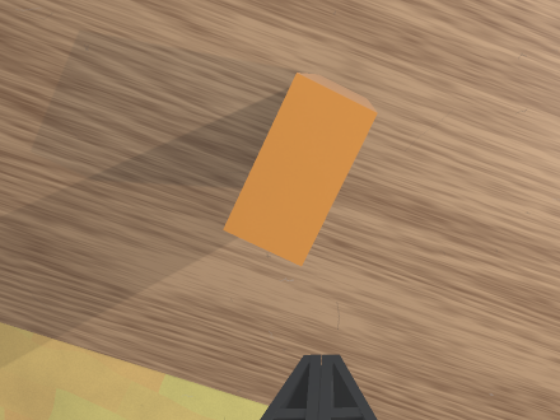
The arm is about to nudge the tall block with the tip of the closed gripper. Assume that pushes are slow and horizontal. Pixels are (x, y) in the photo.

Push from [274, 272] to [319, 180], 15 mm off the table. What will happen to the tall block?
It slides, and turns counterclockwise by about 10° (seen from above).
